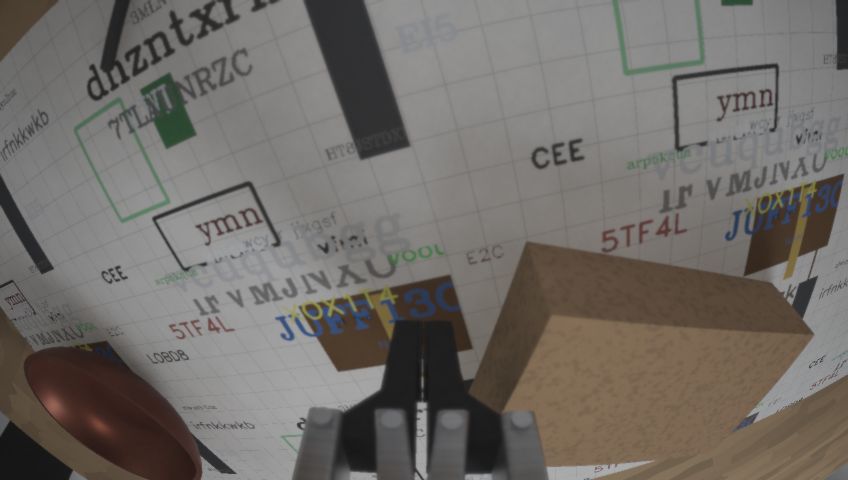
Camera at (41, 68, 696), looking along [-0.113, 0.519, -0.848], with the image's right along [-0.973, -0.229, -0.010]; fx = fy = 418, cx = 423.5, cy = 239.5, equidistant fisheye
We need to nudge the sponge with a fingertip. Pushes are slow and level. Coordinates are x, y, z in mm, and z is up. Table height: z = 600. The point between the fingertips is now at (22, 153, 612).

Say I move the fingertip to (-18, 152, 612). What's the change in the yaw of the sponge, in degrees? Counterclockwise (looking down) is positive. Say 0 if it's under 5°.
0

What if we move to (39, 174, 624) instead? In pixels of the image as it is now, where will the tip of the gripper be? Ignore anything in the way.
(349, 406)

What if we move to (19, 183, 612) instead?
(412, 403)
